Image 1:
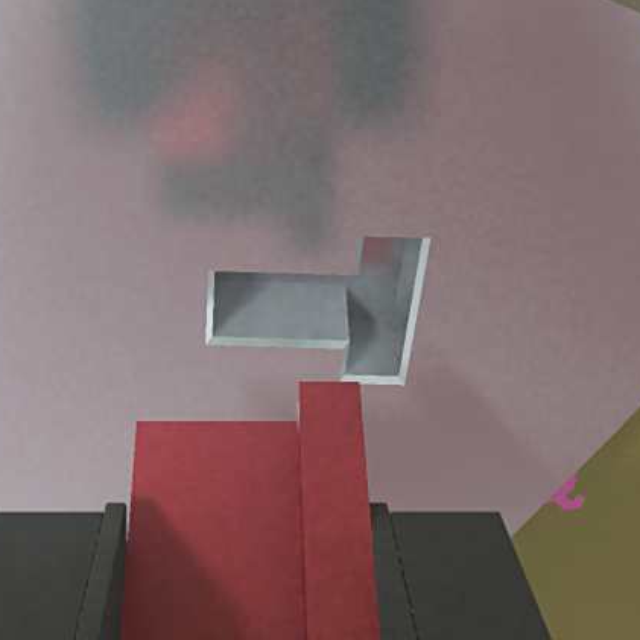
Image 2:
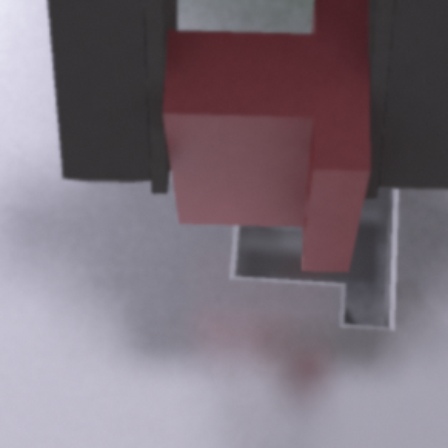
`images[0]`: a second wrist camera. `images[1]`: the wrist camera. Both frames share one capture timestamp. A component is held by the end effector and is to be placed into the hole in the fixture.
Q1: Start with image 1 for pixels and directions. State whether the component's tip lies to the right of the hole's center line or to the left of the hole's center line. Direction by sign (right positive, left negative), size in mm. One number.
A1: -6.0

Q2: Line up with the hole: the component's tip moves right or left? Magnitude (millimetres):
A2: Right, 6.0 mm

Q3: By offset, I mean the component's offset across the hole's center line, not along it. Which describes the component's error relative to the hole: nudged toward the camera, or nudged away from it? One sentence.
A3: It's nudged toward the camera.

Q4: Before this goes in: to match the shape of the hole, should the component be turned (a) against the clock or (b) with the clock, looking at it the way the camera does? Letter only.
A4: b

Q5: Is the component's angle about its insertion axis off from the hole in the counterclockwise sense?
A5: Yes.

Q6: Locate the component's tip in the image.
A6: (246, 453)

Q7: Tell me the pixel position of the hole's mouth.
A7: (312, 311)

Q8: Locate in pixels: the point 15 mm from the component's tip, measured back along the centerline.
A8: (246, 612)

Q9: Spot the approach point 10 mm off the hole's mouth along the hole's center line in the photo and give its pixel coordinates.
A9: (316, 394)

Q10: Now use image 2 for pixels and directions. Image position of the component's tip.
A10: (264, 189)

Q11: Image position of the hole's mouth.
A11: (314, 244)

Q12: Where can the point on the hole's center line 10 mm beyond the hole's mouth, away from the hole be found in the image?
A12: (318, 216)

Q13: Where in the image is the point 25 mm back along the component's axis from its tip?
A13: (267, 92)

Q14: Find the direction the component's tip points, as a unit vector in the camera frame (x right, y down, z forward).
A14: [-0.03, 0.42, 0.91]

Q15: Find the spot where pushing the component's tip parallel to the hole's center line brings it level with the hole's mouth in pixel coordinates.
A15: (263, 239)

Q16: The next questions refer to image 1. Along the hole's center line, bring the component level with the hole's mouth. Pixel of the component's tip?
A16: (246, 308)

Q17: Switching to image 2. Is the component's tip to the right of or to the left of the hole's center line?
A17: Left

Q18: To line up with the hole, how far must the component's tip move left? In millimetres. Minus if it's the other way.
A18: -6.1

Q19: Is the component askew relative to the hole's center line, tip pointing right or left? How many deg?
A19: 0 deg
